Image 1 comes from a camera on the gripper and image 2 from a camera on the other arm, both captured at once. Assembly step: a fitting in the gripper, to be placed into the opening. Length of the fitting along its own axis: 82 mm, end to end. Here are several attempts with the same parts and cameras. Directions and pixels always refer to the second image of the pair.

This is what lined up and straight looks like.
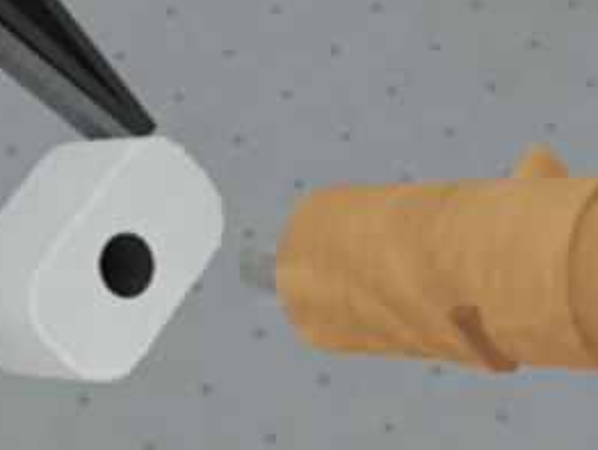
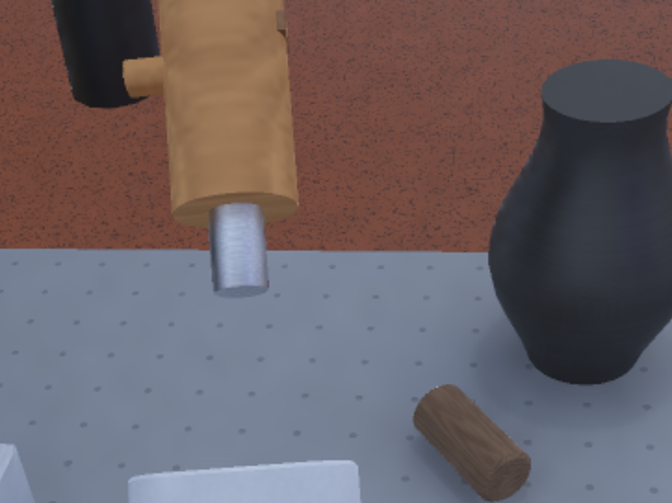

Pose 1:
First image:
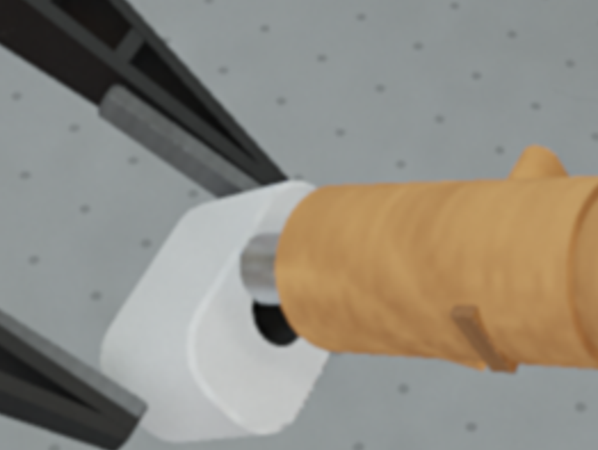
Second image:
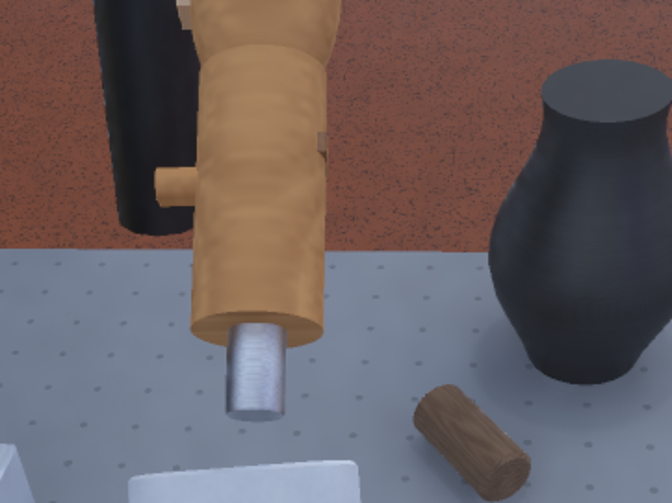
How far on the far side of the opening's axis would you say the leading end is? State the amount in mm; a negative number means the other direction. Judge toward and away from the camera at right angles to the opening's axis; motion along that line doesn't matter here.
-7

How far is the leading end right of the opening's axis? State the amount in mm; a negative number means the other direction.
1

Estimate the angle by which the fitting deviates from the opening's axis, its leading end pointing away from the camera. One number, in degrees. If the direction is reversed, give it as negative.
-7

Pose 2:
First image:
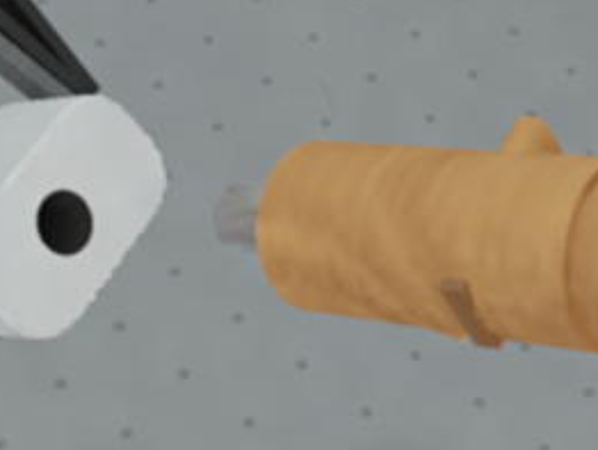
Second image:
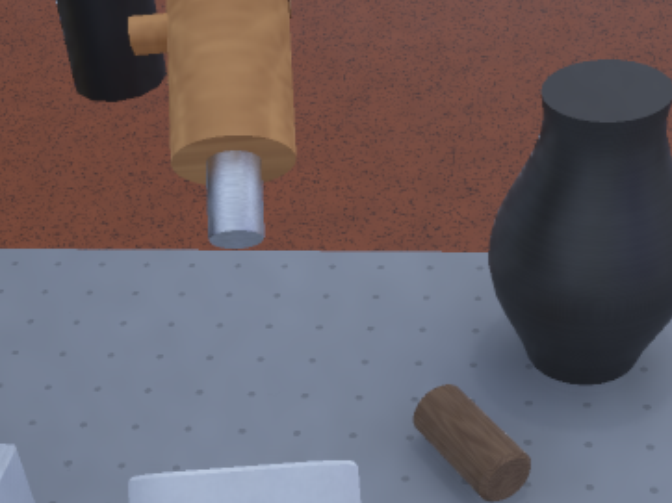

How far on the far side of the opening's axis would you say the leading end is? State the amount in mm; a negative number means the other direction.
0

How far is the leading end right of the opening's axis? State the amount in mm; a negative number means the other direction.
0

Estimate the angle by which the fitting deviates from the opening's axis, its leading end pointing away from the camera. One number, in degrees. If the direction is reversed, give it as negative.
-5

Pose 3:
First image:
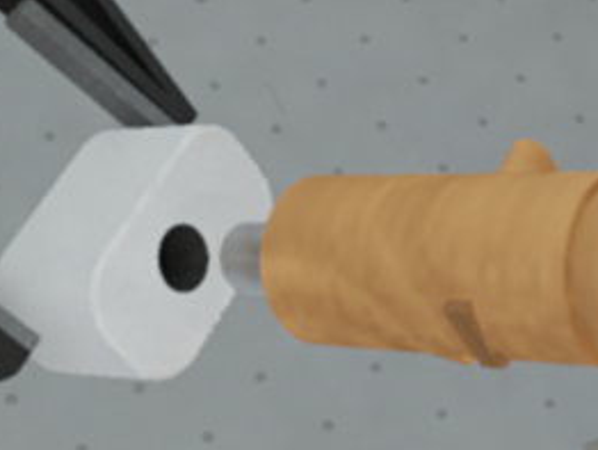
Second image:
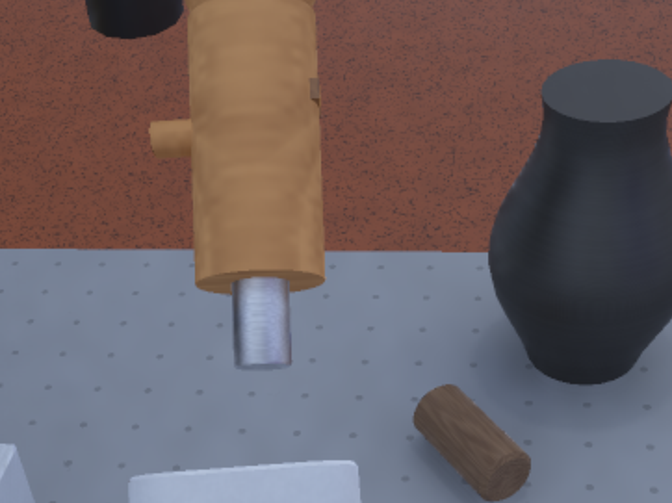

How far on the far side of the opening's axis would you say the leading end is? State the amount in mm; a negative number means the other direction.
-3

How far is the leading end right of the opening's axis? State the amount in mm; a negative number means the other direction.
2

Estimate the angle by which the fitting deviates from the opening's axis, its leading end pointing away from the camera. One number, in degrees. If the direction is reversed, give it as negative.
2

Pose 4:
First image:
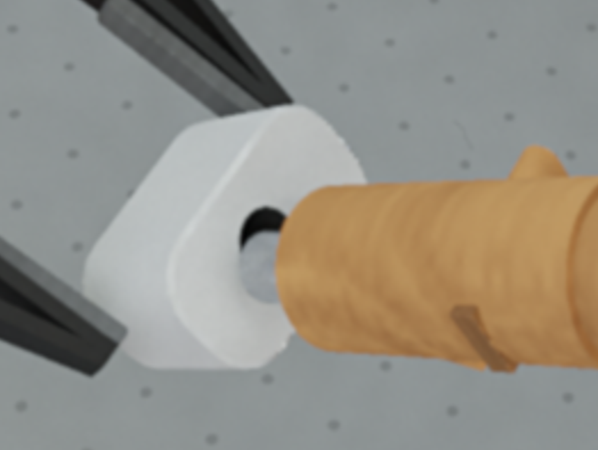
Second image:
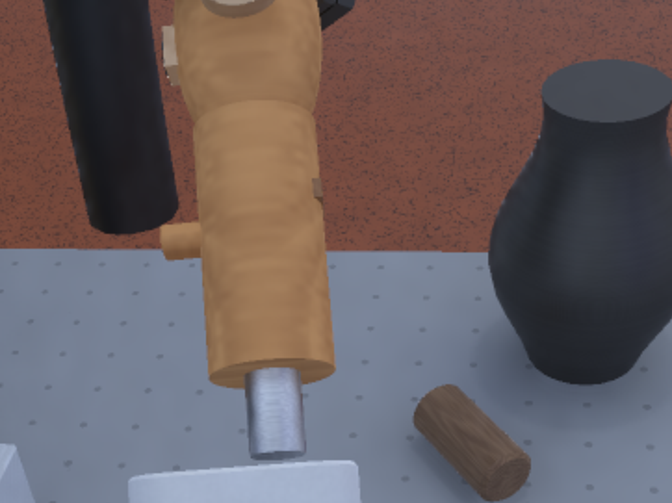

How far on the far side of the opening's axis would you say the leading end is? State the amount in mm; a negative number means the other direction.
0

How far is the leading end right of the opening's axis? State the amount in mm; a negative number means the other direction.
3

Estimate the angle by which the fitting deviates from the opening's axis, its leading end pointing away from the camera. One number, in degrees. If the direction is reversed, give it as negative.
-5
